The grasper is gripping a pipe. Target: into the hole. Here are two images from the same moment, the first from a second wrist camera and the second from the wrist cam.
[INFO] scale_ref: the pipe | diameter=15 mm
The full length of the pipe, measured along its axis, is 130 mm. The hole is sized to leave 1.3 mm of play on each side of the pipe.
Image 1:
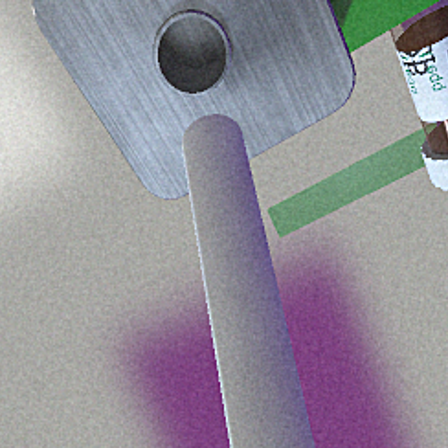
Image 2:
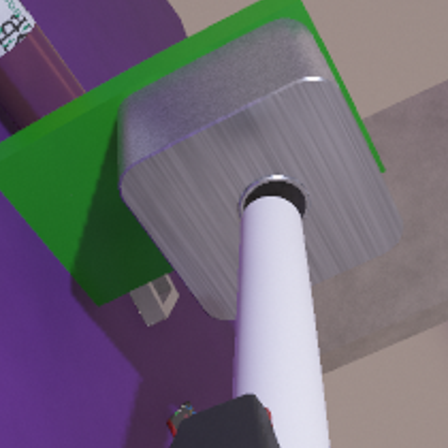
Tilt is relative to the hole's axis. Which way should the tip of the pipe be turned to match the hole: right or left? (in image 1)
Right

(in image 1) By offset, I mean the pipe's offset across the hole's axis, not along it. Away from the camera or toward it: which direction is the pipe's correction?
Toward the camera.

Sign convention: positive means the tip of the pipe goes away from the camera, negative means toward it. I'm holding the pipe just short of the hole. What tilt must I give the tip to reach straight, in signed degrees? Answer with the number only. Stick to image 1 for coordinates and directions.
13.4

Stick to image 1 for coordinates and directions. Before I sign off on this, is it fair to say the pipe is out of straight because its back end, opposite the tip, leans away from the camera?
Yes

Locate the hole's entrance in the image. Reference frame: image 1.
(192, 56)

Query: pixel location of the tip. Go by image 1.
(212, 142)

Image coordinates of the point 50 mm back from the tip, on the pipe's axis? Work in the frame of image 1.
(243, 299)

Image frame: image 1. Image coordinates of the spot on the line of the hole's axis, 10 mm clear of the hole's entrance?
(190, 69)

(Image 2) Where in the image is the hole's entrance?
(274, 207)

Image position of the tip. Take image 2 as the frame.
(271, 225)

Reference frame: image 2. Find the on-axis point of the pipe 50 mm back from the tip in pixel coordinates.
(275, 317)

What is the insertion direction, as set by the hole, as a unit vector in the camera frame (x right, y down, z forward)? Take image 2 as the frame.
[-0.04, -0.70, 0.72]

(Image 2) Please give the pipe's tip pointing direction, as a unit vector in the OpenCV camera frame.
[0.12, -0.50, 0.86]

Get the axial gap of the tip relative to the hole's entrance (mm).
24.6 mm

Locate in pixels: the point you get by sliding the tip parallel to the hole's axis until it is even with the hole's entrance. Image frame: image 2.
(256, 172)

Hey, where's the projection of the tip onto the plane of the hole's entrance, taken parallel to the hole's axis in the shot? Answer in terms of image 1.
(214, 104)

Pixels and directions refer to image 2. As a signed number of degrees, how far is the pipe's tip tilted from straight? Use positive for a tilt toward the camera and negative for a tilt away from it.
-16.2°

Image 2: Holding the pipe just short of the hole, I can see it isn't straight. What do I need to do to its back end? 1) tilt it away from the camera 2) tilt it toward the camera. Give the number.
1

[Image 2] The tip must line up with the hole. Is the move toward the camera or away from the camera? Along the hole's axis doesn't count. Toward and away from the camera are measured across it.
away

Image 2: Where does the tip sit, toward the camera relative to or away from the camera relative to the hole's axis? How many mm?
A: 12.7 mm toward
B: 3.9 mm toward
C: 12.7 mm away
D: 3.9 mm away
A
